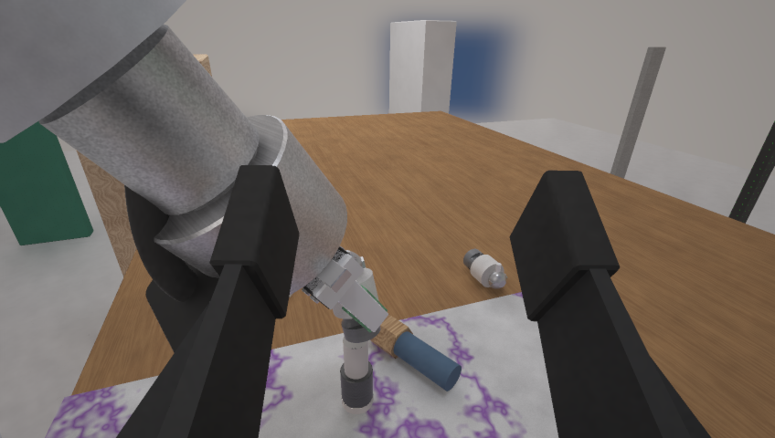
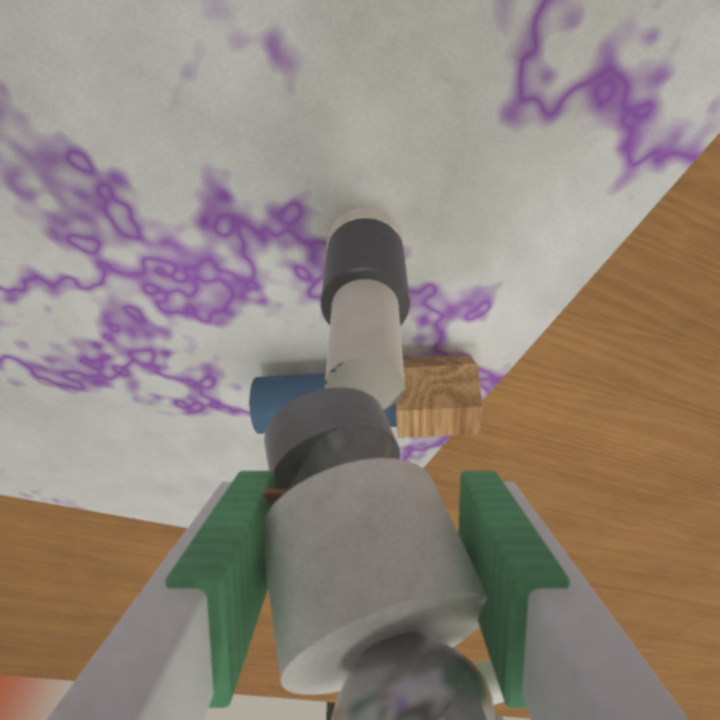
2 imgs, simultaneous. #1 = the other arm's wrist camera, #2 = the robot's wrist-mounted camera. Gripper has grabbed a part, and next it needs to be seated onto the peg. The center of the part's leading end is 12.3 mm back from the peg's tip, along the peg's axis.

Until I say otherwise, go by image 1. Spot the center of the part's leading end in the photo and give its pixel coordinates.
(362, 332)
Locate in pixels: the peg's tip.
(355, 339)
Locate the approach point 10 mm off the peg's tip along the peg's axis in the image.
(355, 329)
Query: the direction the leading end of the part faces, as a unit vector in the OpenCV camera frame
[0.20, 0.95, 0.26]
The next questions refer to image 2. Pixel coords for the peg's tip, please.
(364, 386)
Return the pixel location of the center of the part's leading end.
(325, 431)
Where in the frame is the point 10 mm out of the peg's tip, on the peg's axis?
(364, 421)
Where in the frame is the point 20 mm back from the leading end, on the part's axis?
(351, 515)
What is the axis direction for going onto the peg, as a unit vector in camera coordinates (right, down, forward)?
[0.00, -0.69, 0.72]
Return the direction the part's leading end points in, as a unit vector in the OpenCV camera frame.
[-0.29, -0.65, 0.71]
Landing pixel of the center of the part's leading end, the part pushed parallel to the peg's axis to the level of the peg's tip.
(329, 388)
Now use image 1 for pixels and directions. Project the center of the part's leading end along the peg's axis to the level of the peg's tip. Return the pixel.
(362, 345)
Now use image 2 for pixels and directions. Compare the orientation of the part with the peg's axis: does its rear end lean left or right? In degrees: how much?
17° right
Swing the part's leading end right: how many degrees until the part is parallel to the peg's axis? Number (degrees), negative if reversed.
17
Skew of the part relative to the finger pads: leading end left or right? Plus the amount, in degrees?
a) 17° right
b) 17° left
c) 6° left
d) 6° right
b
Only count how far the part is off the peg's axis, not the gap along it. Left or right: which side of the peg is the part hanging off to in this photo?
left
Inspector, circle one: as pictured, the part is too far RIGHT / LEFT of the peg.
Left
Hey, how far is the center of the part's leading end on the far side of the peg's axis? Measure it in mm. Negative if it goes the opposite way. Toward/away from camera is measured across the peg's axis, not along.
1.0
